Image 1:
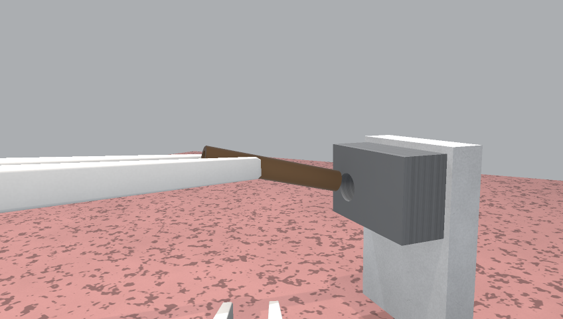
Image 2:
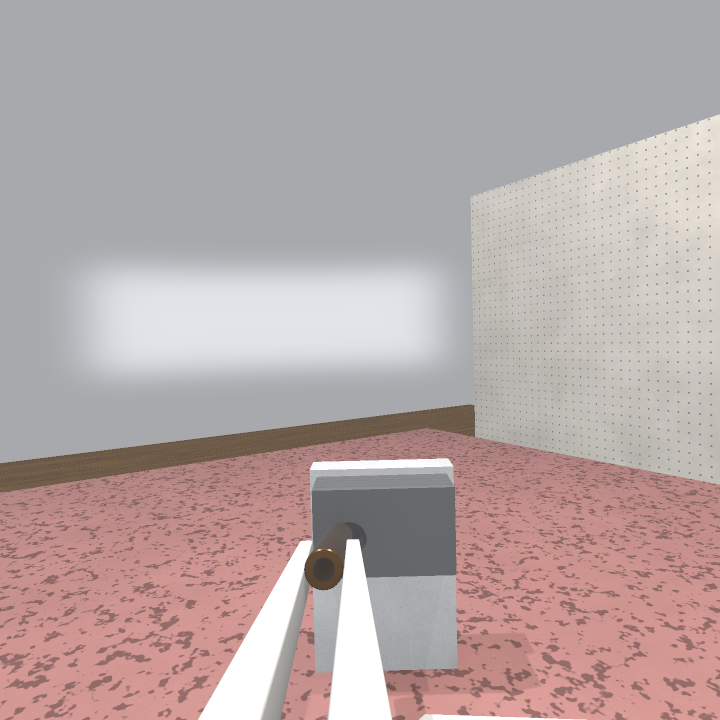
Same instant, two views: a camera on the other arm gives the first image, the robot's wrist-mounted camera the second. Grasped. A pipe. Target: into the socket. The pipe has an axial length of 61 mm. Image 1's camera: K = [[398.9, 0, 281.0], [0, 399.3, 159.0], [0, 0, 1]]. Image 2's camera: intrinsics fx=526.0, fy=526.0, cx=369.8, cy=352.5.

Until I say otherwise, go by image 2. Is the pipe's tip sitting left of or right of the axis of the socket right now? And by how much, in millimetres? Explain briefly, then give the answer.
Tip at [339, 536], socket at [349, 539]
Gap along the axis ≈ 3.7 mm
Pushed straight in, it lands at [339, 532]
Its miss has a component of 10.1 px left
Scale that way ≈ 2.76 px/mm
Offset = 10.1 / 2.76 = 3.7 mm
Final answer: Left, 3.7 mm

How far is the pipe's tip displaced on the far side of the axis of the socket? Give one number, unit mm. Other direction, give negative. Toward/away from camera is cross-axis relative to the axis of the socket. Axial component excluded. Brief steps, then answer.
Image 2: tip at [339, 536], socket at [349, 539]
Image 1: tip at [336, 180], socket at [347, 187]
Let g be the gap along the axis, d the offset away from image 2's camera, and s the offset to the right in image 2
s ≈ -3.6 mm
In image 2 it looks -0.7 mm out along the axis: 0.36 g + 0.93 d + 0.02 s = -0.7
In image 1 it looks 4.5 mm out along the axis: 0.87 g + 0.18 d - 0.46 s = 4.5
Solving: g = 3.7 mm, d = -2.1 mm
Final answer: -2.1

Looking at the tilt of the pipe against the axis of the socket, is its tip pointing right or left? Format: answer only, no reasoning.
Right

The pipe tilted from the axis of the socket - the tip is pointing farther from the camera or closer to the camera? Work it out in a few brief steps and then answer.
If it were straight, the pipe would be seen about 21° from end-on
It's seen about 8° from end-on
Its rear end leans 21 - 8 = 13° closer to the camera, so its tip points farther from the camera
Final answer: Farther
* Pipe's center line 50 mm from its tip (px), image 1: [229, 161]
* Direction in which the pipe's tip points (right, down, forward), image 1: [0.91, 0.17, 0.37]
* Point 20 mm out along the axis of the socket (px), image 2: [347, 562]
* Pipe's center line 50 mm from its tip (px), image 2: [327, 561]
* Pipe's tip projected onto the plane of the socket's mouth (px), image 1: [343, 180]
